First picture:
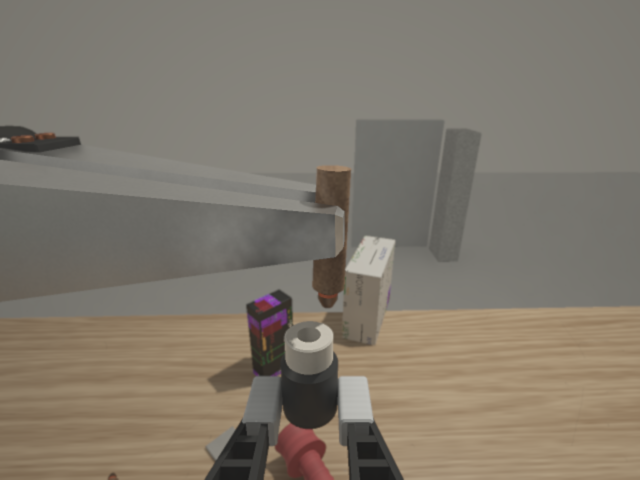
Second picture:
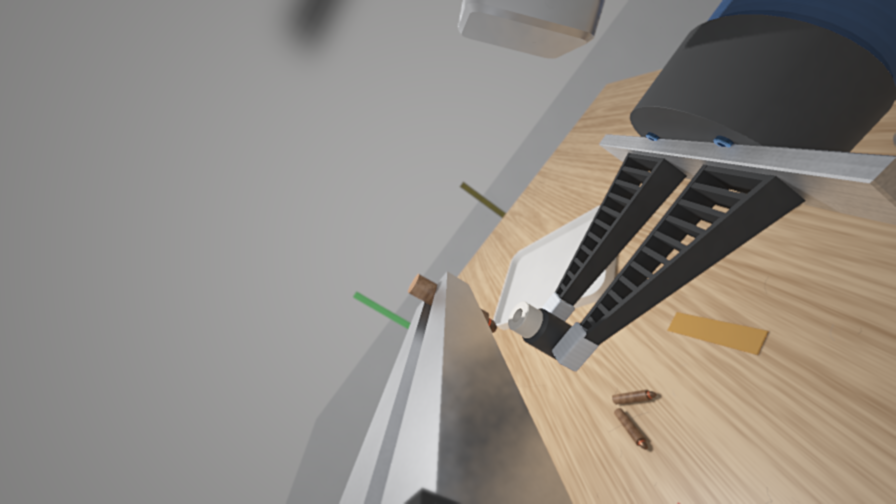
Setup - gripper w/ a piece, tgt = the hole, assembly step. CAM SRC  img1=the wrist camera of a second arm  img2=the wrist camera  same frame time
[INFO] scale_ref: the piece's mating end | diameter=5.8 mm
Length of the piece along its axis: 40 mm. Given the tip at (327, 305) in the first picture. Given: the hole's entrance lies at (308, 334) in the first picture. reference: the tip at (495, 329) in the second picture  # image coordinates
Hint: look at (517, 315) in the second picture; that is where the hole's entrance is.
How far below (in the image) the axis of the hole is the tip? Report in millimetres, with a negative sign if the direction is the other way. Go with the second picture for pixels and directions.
9.4
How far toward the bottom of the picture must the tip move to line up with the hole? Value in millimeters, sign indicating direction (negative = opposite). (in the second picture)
-9.4
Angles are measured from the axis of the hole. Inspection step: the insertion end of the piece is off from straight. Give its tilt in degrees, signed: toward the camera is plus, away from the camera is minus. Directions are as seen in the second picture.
2.5°
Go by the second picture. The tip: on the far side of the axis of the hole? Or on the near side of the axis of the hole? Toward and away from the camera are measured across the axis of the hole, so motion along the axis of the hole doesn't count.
Far side
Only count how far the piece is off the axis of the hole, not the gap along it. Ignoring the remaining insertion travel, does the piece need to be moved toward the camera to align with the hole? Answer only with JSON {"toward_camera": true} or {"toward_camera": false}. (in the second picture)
{"toward_camera": true}
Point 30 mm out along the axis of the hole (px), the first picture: (306, 226)
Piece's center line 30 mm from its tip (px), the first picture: (332, 205)
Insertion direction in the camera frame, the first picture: [0.00, 0.92, 0.38]
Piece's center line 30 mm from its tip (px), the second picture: (434, 294)
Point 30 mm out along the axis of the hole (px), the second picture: (455, 278)
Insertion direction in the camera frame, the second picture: [0.83, 0.51, 0.24]
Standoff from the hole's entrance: 1.1 mm
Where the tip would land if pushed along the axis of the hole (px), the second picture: (497, 330)
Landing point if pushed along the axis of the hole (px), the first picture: (327, 308)
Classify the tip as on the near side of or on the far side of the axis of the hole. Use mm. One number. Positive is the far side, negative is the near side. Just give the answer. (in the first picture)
11.8
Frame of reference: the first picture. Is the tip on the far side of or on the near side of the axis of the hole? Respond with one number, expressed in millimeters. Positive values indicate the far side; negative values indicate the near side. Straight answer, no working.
11.8
